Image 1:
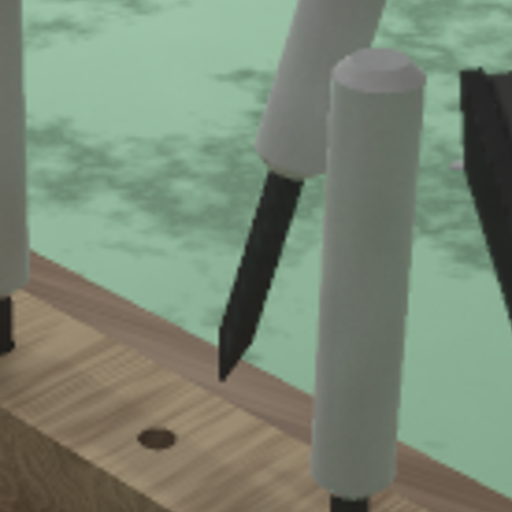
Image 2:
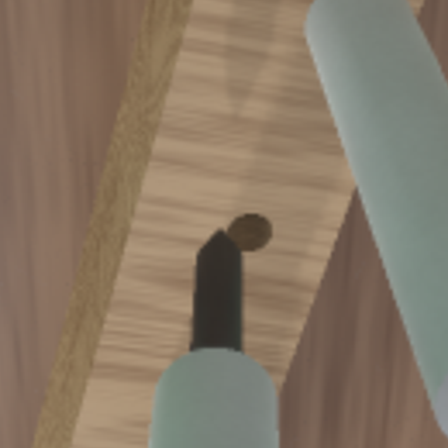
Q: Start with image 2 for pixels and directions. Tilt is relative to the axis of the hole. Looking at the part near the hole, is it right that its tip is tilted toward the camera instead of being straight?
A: No
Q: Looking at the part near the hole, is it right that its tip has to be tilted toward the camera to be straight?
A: Yes
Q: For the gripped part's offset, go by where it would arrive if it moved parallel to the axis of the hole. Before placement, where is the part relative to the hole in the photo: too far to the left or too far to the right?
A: It's too far to the left.
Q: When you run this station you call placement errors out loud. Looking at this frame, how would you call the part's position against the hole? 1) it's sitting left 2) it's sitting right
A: 1
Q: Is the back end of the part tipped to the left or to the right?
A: left
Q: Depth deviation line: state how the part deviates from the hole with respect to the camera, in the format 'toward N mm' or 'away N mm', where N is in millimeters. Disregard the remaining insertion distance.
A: toward 9 mm
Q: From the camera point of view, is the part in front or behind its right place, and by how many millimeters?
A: In front, 9 mm
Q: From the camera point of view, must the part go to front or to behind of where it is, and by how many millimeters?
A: To behind, 9 mm
